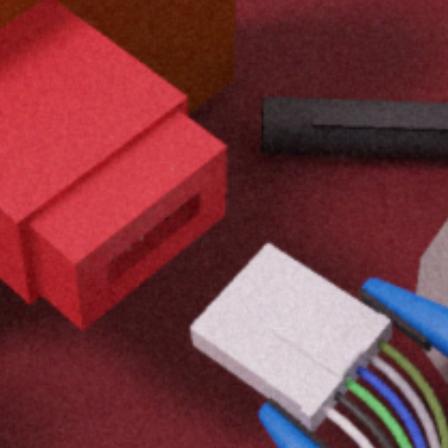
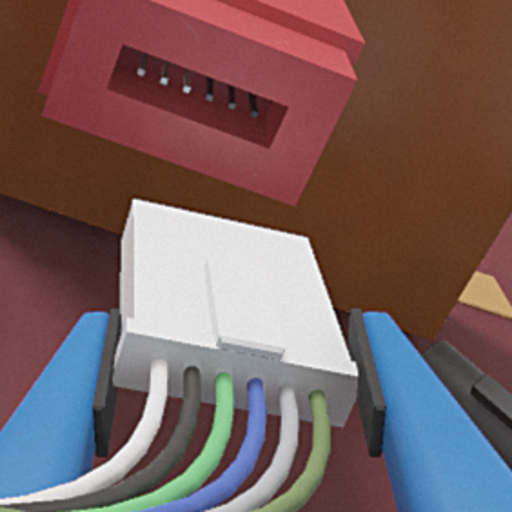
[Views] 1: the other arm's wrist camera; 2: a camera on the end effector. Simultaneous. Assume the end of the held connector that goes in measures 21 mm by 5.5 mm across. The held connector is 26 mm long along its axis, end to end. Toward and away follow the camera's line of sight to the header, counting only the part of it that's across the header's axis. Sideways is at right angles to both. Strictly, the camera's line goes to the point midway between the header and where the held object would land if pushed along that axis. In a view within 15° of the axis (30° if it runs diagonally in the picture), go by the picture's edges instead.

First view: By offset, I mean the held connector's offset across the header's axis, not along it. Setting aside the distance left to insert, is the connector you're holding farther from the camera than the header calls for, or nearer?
Farther
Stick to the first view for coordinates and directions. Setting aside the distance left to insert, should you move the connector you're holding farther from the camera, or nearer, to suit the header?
Nearer
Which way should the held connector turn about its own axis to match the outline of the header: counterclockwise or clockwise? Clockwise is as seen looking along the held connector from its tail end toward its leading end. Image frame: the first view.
clockwise
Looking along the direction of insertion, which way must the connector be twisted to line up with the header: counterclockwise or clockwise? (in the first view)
clockwise
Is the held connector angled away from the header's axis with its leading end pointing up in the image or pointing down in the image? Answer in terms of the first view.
down
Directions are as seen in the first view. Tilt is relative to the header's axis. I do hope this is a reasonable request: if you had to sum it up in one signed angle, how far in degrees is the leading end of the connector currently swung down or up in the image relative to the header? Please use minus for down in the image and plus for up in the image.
-4.8°
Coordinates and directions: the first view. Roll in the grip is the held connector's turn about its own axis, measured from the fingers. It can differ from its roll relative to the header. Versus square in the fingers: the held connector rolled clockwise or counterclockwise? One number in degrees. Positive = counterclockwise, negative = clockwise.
-16.7
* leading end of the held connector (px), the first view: [230, 292]
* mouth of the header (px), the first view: [155, 238]
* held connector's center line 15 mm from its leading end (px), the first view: [299, 339]
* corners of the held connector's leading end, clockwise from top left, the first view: [267, 242], [268, 260], [192, 343], [189, 327]
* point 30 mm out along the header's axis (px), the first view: [288, 347]
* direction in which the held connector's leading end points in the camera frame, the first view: [-0.76, -0.45, 0.47]
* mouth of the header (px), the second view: [198, 98]
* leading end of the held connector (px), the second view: [215, 238]
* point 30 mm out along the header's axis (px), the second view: [192, 216]
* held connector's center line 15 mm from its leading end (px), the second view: [227, 312]
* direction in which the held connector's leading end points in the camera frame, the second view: [-0.08, -0.42, 0.91]
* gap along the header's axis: 11 mm
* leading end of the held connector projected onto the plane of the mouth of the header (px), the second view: [215, 194]
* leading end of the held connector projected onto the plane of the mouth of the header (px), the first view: [184, 255]
